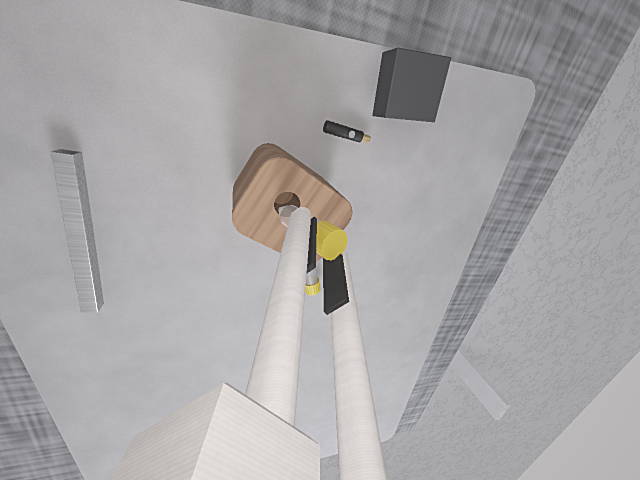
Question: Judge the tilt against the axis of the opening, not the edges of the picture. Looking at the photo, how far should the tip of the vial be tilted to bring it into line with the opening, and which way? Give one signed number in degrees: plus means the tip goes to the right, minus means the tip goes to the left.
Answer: 18°
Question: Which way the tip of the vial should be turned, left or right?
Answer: It should be turned to the right.
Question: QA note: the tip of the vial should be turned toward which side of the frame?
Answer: Right
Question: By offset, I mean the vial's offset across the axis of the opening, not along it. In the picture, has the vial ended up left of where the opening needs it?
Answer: Yes
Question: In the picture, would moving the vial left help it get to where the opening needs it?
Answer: No
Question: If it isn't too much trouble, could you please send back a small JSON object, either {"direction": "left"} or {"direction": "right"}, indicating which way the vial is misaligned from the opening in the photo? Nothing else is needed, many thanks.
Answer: {"direction": "left"}
